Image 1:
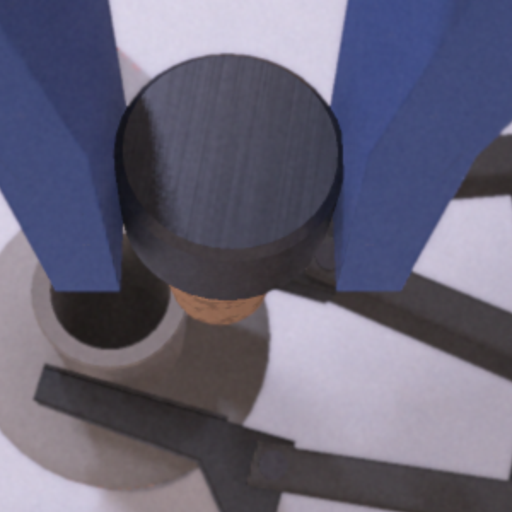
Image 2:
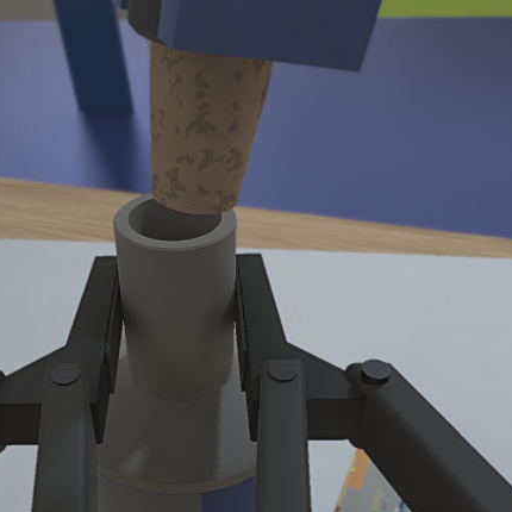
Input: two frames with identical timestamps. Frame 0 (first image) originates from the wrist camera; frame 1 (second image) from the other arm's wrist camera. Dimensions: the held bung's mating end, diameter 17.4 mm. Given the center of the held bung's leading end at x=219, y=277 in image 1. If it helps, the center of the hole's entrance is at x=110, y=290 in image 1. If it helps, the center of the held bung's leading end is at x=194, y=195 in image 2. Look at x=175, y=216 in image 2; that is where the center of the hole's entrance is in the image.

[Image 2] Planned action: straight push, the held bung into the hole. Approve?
No. Tilt the held bung's tail end 8° left and 3° toward the camera, pivoting on its tip. Move the held bung 3.5 mm left and 15.2 mm away from the camera. Then slide it straight in.
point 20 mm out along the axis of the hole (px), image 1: x=103, y=259
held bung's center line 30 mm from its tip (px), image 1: x=227, y=181
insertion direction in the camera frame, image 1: [-0.06, 0.19, 0.98]
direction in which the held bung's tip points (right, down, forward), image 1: [-0.04, 0.33, 0.94]
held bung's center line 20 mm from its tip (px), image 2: x=210, y=67
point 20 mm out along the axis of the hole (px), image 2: x=170, y=114
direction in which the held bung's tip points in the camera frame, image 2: [-0.11, 0.84, 0.52]
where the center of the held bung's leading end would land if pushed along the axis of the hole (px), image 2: x=195, y=259
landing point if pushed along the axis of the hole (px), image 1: x=215, y=294
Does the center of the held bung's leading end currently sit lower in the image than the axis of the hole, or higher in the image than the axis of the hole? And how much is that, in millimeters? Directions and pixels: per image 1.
lower, 0.4 mm
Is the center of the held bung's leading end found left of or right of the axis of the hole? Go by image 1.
right
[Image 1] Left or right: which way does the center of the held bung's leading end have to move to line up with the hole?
left
